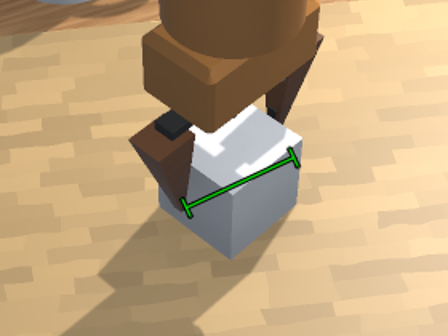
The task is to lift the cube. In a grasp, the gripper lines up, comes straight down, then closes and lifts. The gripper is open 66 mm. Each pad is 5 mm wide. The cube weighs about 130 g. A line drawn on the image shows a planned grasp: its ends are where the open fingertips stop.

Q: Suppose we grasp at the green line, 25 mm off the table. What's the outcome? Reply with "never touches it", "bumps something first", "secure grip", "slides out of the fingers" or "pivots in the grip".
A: secure grip
